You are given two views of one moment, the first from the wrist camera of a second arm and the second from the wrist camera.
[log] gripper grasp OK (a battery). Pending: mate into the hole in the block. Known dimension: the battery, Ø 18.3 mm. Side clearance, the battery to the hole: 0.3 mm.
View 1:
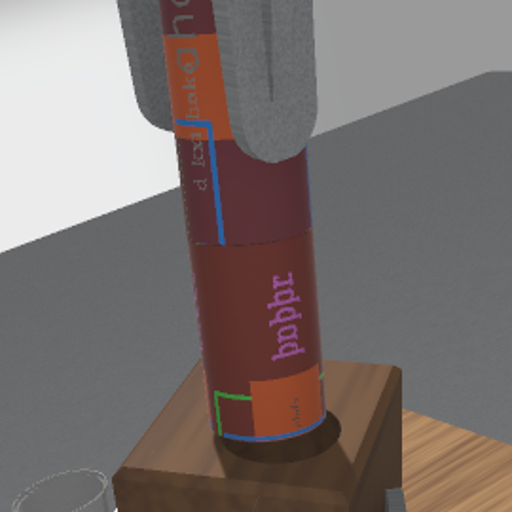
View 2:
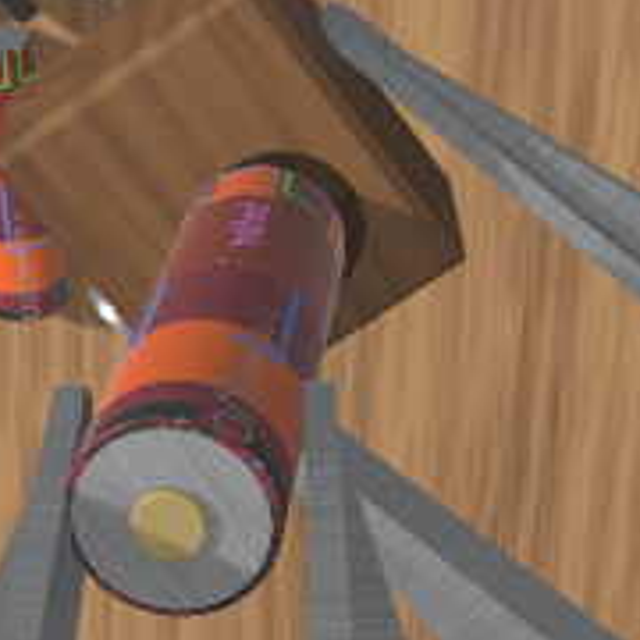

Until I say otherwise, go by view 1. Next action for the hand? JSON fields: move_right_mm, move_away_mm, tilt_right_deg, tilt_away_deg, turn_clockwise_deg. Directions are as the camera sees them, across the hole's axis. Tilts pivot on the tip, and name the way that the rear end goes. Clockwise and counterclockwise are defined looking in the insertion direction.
{"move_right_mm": 1.8, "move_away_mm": -1.1, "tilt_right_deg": 1, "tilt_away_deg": -7, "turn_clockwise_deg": 0}
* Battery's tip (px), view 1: (268, 419)
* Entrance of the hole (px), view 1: (280, 430)
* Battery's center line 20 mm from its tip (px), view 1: (256, 296)
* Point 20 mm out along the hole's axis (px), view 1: (273, 313)
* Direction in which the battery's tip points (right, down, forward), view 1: [0.08, 0.91, 0.40]
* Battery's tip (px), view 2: (264, 242)
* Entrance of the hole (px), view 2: (281, 230)
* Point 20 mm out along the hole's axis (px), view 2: (281, 306)
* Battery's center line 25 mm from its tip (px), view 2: (234, 329)
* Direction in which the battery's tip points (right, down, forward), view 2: [0.14, -0.35, 0.93]
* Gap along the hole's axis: 1.6 mm
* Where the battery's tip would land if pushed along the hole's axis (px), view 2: (264, 237)
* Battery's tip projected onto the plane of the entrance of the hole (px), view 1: (268, 427)
